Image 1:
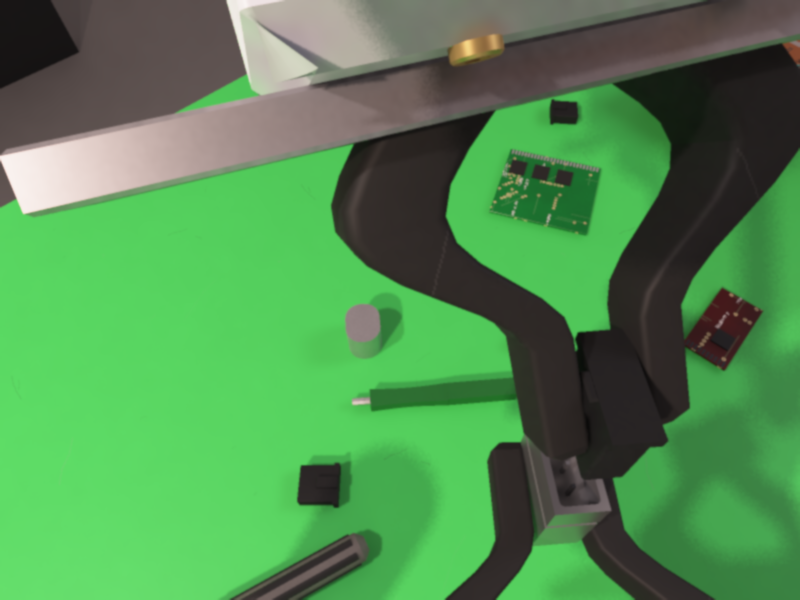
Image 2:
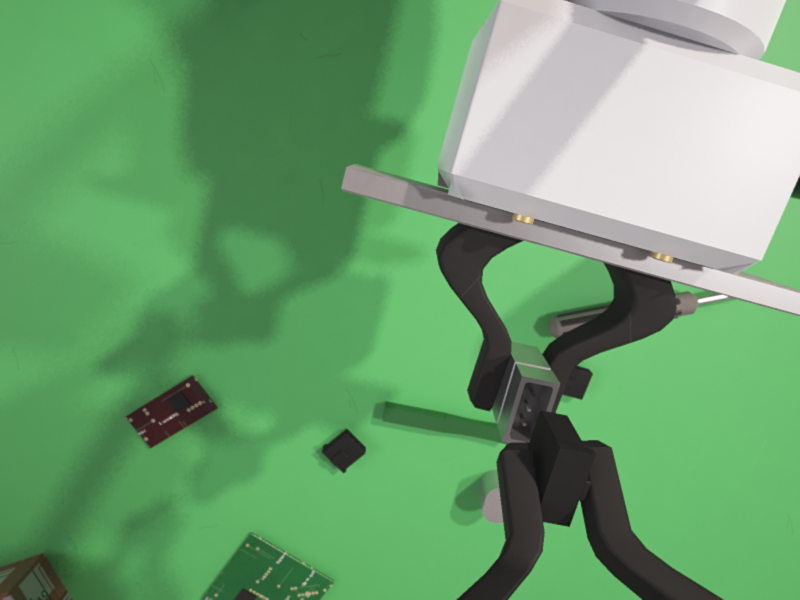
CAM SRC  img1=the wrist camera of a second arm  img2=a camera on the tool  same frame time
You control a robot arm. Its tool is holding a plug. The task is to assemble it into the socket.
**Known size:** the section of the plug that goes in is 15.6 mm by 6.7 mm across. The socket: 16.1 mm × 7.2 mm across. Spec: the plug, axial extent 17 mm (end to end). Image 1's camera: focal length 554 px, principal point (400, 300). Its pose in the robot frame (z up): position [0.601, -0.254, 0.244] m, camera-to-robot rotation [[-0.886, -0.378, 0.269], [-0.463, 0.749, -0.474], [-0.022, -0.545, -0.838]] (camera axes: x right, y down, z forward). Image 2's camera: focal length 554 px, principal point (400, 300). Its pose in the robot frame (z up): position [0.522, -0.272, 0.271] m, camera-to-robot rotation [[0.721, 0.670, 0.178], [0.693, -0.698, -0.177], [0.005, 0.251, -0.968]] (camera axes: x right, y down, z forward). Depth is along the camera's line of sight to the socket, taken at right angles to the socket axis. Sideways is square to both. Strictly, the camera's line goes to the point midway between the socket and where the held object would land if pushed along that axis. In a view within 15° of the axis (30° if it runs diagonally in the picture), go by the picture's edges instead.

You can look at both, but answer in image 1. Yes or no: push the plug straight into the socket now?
Yes. It's lined up and straight, so guide it straight in.

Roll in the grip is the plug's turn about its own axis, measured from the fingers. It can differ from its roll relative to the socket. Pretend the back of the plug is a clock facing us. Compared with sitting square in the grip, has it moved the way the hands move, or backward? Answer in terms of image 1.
It has moved the way the hands move, 14.3°.

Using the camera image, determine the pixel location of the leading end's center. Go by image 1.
(589, 430)

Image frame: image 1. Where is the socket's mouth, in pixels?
(569, 459)

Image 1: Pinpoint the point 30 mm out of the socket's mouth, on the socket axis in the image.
(619, 384)

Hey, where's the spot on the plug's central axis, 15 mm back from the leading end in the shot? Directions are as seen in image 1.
(616, 388)

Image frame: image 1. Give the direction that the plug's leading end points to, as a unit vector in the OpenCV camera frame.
[0.02, 0.58, 0.81]

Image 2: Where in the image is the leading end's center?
(544, 442)

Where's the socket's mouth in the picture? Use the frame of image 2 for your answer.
(530, 413)

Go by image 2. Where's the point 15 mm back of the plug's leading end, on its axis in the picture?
(562, 482)

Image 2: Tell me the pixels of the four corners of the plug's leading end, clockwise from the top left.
(539, 409), (568, 415), (548, 474), (520, 468)

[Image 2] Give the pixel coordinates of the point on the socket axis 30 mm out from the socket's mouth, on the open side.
(564, 487)

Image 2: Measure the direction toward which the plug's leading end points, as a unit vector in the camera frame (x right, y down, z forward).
[0.01, -0.29, 0.96]

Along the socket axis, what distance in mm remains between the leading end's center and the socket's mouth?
13.7 mm

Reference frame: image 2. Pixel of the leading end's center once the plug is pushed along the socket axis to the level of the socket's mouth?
(530, 412)

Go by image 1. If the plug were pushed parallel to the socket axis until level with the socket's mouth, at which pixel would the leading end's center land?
(569, 460)
